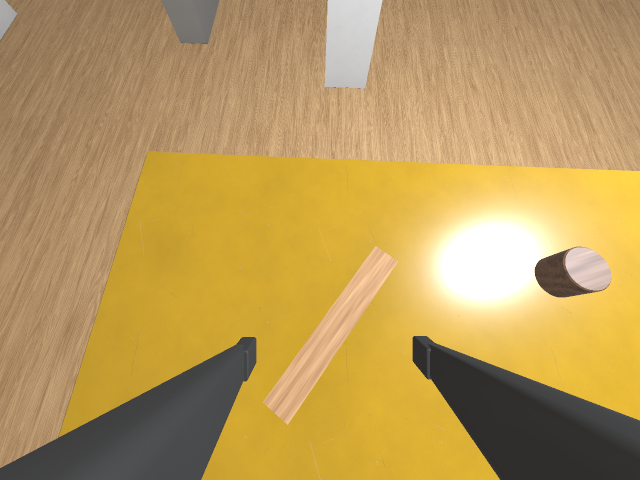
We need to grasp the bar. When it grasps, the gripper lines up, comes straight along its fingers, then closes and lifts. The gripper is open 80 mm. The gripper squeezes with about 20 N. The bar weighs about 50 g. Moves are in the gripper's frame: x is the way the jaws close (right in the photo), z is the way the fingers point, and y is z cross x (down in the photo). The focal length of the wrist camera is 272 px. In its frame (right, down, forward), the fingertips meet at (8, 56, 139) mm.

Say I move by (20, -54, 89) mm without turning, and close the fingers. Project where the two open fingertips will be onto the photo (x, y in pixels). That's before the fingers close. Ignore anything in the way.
(303, 243) and (398, 243)

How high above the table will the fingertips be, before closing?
32 mm

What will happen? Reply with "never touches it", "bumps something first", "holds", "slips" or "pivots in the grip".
never touches it

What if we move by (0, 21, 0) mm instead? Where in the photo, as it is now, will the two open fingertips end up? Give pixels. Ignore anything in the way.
(256, 391) and (412, 390)

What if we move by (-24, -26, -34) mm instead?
(175, 319) and (383, 317)

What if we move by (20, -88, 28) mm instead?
(299, 188) and (427, 188)

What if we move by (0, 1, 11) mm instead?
(261, 343) and (405, 342)
